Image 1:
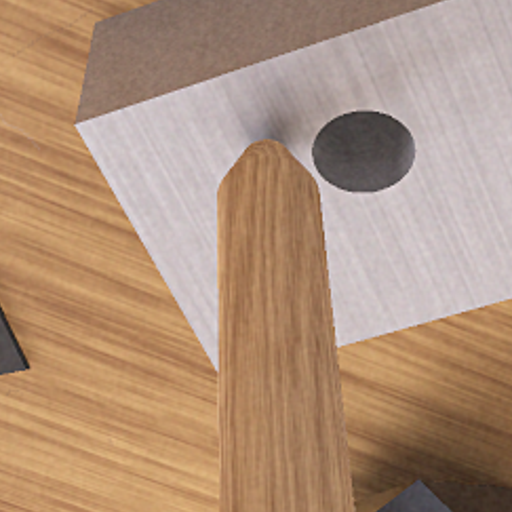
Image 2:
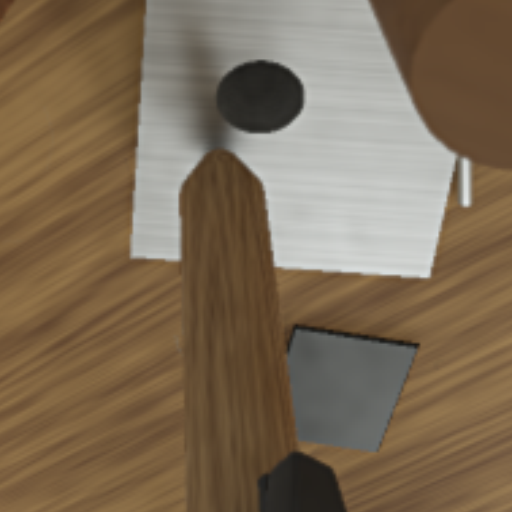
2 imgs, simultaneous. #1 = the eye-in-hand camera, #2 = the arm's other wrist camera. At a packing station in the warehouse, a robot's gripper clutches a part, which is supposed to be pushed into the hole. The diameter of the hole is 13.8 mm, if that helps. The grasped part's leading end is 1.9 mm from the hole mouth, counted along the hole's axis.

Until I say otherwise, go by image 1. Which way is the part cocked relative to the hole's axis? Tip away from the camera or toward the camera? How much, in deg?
toward, 1°

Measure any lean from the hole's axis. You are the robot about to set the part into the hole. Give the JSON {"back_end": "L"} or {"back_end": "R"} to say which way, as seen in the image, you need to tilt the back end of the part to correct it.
{"back_end": "L"}

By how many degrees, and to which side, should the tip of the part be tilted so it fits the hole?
2° to the right

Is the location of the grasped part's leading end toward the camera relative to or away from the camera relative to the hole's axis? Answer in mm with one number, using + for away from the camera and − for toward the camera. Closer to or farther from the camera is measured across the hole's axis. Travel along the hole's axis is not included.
-1

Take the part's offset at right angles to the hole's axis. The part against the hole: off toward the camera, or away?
toward the camera

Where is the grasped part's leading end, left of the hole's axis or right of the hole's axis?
left

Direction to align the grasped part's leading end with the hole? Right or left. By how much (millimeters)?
right, 13 mm
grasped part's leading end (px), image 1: (266, 157)
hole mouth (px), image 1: (363, 152)
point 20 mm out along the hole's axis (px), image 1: (375, 257)
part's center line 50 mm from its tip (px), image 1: (285, 481)
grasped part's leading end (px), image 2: (219, 164)
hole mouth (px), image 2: (260, 97)
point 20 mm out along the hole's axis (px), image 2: (268, 182)
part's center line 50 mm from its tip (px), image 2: (240, 430)
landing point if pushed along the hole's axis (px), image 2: (219, 157)
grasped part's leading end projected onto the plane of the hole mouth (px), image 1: (265, 148)
